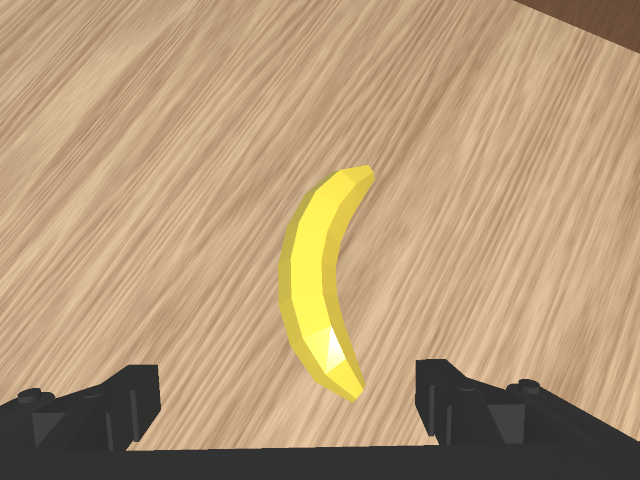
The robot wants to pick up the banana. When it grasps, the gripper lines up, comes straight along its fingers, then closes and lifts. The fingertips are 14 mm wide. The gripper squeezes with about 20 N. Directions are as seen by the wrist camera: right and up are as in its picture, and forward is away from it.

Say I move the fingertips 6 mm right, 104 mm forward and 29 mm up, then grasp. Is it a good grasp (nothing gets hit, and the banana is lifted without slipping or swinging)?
Yes.

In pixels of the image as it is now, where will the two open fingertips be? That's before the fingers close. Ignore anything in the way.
(245, 265) and (383, 263)

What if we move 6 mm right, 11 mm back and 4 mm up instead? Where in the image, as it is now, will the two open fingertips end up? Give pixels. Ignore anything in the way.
(167, 386) and (449, 381)

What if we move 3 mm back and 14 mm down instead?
(155, 439) and (417, 434)
